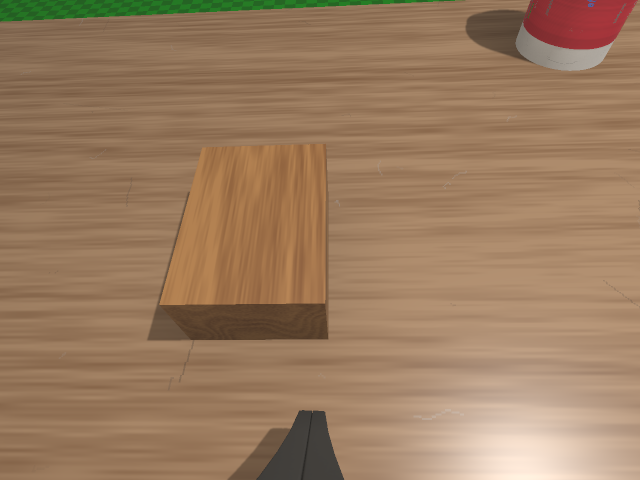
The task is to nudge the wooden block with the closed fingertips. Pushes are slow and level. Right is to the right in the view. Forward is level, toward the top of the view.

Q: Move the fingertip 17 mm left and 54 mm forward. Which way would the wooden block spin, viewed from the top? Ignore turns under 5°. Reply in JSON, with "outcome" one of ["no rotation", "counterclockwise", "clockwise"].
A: {"outcome": "no rotation"}
